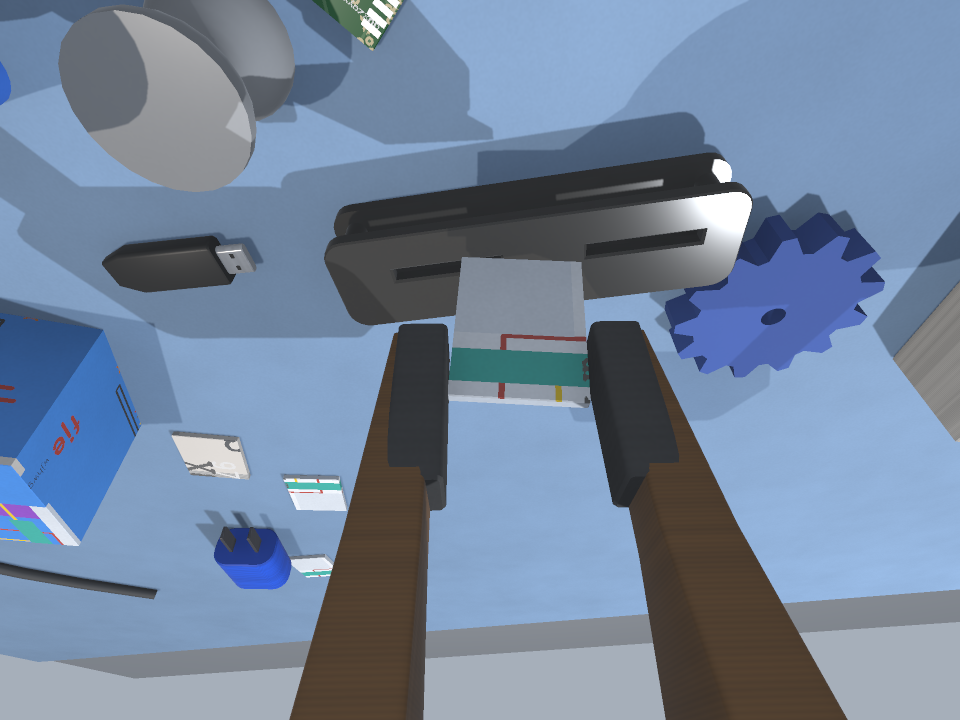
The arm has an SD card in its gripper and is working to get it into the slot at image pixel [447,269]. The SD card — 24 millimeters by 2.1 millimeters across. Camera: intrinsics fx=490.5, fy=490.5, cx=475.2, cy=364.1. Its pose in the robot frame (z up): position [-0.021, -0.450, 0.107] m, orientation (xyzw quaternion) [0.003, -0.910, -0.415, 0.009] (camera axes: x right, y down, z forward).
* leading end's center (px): [520, 262]
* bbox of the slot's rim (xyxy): [392, 256, 502, 281]
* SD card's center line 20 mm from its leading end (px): [519, 343]
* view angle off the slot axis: 38 degrees
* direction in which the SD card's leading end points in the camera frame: [0.06, -0.85, 0.53]
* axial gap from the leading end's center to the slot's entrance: 9.5 mm
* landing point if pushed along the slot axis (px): [517, 235]
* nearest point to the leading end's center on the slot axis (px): [446, 297]
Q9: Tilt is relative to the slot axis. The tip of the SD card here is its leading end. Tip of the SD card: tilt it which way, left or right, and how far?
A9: 5° to the left
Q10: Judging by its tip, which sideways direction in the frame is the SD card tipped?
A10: Right
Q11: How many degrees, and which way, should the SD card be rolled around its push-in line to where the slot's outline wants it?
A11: 8° counterclockwise.
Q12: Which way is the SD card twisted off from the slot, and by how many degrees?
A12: Clockwise, 8°
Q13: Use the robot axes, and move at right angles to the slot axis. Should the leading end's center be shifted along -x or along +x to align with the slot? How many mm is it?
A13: 15.5 mm +x
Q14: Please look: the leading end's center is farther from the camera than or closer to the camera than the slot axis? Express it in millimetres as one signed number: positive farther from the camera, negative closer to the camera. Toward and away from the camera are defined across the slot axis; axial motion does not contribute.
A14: -8.5
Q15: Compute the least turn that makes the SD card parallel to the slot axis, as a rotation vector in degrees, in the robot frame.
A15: [9, -4, 0]
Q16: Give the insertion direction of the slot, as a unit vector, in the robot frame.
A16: [0.00, 0.00, -1.00]
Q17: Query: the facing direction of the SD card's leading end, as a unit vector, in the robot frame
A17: [-0.08, -0.16, -0.98]
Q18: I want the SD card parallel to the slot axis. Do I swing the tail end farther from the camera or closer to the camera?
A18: closer
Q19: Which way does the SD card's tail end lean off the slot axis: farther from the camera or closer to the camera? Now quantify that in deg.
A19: 9 degrees farther
